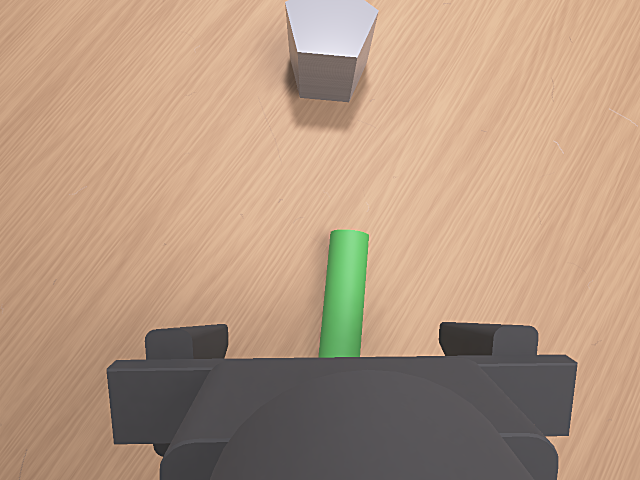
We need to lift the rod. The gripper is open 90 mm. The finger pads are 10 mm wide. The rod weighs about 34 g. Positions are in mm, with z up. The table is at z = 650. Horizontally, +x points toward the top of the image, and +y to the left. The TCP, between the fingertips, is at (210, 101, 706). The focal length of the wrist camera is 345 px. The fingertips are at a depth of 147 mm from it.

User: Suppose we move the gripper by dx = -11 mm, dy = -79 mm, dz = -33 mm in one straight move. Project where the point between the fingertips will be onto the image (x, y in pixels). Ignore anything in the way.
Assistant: (481, 351)

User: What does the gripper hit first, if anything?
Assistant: Nothing
